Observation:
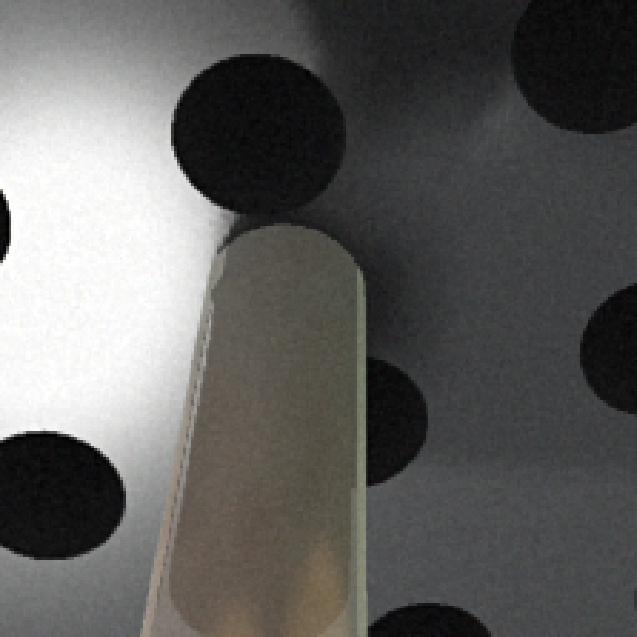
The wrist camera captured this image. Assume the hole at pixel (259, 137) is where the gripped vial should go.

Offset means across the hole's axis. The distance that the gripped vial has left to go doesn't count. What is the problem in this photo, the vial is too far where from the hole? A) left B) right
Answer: B

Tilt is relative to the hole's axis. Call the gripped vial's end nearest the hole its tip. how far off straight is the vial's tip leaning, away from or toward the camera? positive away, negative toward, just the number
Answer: -4.2°

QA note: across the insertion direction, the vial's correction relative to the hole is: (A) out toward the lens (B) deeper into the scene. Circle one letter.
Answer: A

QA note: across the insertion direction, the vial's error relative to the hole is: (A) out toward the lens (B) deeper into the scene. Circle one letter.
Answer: B
